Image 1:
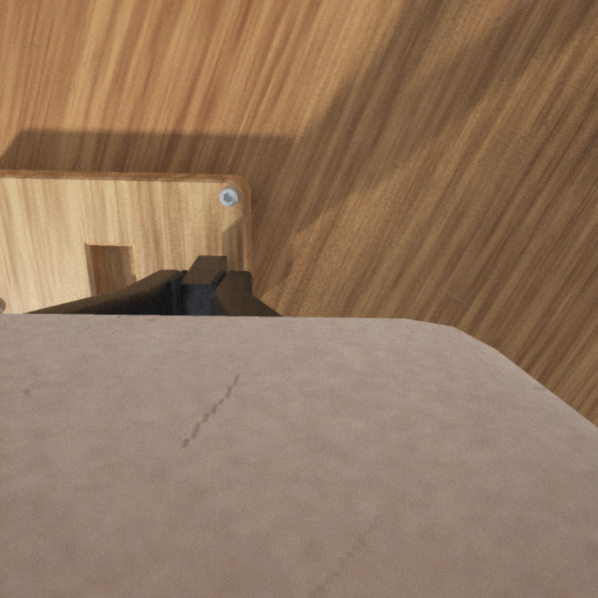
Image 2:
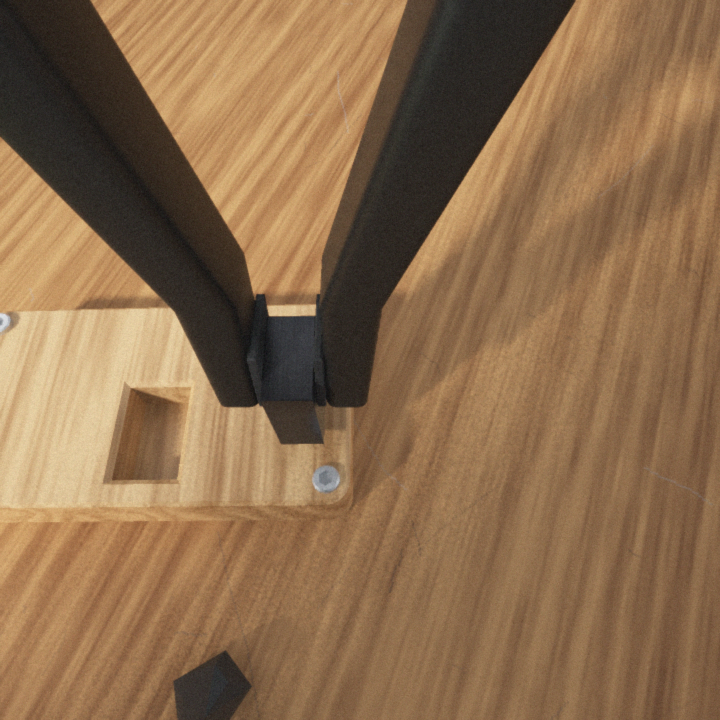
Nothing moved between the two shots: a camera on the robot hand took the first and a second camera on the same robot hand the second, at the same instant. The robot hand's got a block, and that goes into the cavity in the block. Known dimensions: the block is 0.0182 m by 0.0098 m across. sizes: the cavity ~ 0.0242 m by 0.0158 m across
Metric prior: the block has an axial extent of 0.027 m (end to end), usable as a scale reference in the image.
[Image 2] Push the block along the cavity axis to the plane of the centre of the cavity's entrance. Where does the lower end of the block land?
(307, 417)
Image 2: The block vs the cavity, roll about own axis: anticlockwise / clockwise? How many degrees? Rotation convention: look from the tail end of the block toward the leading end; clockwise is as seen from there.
0°
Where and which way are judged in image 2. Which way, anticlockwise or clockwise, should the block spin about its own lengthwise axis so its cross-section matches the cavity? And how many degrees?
0°
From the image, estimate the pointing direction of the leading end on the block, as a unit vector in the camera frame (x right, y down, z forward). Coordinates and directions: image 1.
[0.01, -0.37, 0.93]
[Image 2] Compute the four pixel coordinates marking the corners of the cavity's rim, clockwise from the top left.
(128, 385), (189, 384), (175, 477), (109, 478)
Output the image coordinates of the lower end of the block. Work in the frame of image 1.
(214, 280)
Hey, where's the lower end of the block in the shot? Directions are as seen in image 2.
(304, 407)
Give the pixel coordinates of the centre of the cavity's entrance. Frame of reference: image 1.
(113, 278)
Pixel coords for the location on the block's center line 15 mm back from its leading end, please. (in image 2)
(296, 381)
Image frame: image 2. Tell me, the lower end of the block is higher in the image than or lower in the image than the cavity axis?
higher
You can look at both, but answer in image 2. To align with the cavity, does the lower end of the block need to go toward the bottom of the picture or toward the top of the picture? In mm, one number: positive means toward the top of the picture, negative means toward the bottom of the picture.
-3
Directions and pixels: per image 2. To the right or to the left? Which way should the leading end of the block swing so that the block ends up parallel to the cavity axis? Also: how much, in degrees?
1° right
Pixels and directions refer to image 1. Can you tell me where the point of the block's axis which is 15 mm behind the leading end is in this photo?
(206, 296)
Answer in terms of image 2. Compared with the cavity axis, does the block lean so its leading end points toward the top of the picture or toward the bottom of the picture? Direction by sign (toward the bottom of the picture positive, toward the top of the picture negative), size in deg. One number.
-2
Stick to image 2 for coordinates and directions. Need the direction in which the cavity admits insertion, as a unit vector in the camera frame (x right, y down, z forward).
[0.04, 0.47, 0.88]
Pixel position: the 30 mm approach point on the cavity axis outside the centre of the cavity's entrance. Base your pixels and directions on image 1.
(75, 309)
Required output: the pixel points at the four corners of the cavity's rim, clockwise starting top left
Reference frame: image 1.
(87, 245), (131, 247), (138, 309), (96, 308)
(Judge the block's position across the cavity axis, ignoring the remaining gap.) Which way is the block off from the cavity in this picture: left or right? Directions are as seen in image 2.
right
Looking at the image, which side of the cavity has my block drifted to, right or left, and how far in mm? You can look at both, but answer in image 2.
Right, 38 mm
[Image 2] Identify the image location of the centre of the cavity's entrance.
(151, 429)
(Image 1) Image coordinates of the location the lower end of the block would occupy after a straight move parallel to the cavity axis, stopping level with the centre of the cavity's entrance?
(217, 274)
